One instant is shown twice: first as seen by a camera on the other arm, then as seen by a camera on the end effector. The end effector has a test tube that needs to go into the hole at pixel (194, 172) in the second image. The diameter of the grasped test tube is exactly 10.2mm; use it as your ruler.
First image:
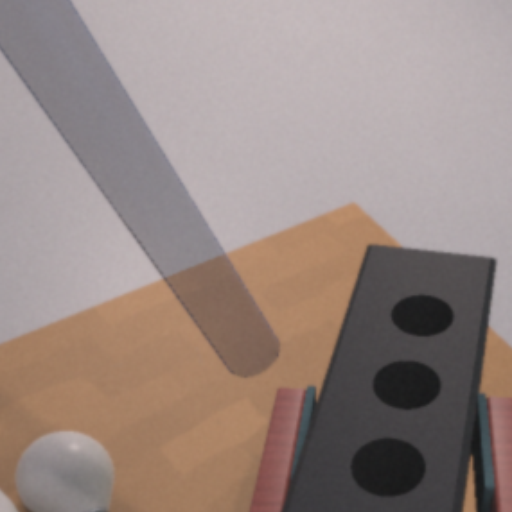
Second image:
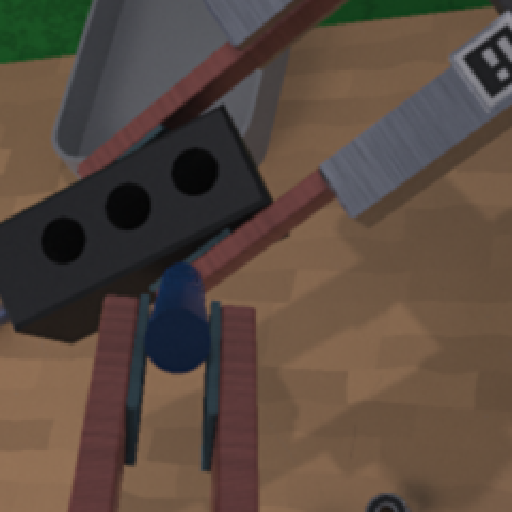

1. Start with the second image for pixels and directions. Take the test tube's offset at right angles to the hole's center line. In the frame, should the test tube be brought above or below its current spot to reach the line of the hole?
Above
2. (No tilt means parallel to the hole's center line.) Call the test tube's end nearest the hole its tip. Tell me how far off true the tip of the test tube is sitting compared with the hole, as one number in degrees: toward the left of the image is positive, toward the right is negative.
12°
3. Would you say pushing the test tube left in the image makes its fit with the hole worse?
Yes
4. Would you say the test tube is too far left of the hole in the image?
Yes
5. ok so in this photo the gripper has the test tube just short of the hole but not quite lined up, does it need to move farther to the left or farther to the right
farther to the right
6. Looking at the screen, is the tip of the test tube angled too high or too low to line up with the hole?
Too high
